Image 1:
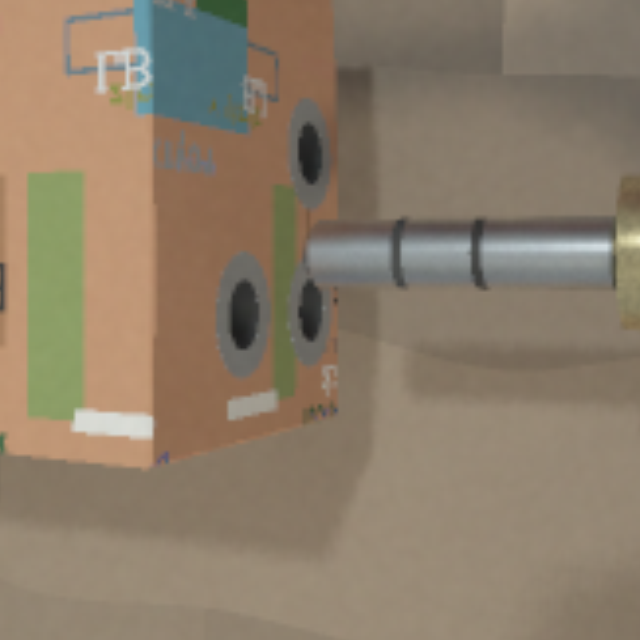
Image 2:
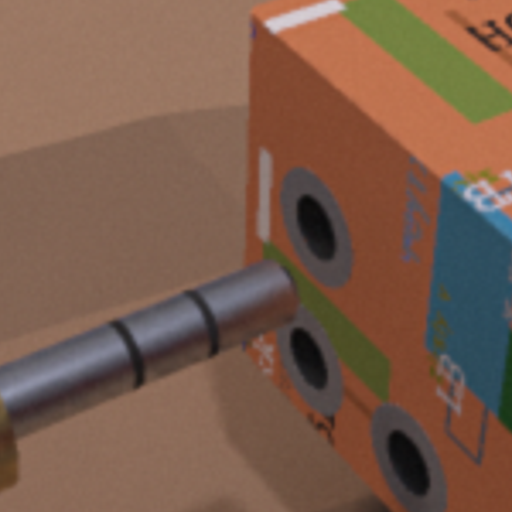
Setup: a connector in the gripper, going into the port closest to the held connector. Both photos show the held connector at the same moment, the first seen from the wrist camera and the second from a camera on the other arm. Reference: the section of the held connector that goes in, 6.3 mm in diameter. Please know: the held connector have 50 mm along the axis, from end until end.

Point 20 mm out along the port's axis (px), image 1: (440, 318)
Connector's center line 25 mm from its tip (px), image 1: (570, 252)
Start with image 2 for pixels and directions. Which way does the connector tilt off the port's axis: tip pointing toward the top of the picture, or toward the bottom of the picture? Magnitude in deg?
0 degrees
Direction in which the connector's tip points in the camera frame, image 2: [0.78, -0.30, 0.54]
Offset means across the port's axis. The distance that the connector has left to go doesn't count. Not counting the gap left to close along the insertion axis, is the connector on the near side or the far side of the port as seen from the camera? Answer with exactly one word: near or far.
near
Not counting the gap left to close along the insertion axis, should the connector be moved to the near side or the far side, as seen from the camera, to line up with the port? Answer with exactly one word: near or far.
far
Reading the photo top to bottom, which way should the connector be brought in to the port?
Toward the top
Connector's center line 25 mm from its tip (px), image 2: (37, 390)
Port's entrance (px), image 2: (316, 227)
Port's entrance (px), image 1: (244, 315)
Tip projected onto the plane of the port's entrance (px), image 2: (350, 260)
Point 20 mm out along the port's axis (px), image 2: (131, 301)
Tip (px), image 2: (286, 287)
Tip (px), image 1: (311, 254)
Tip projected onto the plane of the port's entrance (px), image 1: (243, 254)
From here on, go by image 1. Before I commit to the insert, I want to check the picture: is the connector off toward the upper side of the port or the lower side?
It's off toward the upper side in the picture.
